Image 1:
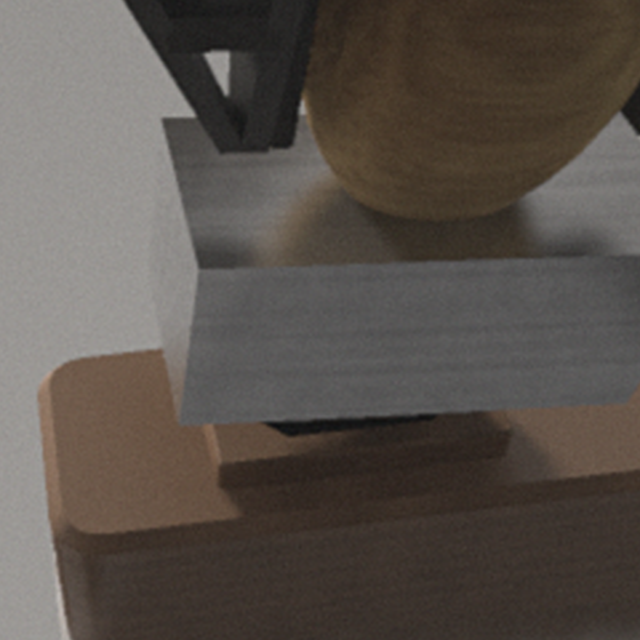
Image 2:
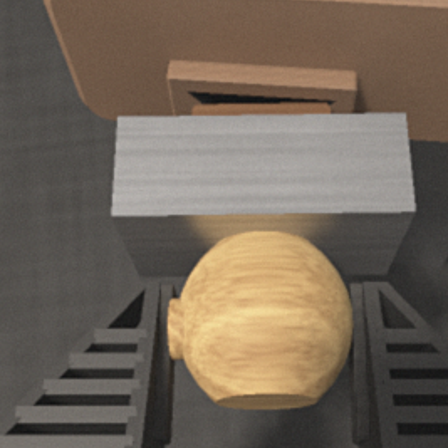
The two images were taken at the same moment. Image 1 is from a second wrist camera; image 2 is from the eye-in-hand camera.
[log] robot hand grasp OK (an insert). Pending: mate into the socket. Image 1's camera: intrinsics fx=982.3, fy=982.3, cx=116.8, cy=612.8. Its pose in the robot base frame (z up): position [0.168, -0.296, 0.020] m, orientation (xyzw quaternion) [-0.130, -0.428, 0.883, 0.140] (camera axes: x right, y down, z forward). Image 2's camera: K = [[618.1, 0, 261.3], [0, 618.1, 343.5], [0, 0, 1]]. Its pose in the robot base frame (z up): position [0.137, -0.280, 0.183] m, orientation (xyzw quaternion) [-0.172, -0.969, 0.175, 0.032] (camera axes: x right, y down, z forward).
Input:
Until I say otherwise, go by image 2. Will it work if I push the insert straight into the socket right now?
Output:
No. Swing the insert's tail end 5 degrees left and 3 degrees to the near side, pivoting on its tip. Then guide it straight in.
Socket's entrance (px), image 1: (354, 411)
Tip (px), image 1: (356, 403)
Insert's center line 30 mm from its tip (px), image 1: (444, 130)
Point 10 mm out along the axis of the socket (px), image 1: (368, 334)
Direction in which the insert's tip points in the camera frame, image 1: [-0.04, 0.56, 0.82]
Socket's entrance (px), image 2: (261, 107)
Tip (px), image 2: (260, 112)
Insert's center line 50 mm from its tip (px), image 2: (266, 399)
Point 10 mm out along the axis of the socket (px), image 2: (256, 156)
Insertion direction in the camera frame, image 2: [0.08, -0.93, 0.35]
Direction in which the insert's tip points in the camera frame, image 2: [-0.02, -0.95, 0.30]
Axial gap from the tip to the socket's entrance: 1.0 mm
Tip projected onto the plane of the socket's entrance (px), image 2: (261, 107)
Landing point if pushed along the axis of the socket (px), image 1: (354, 410)
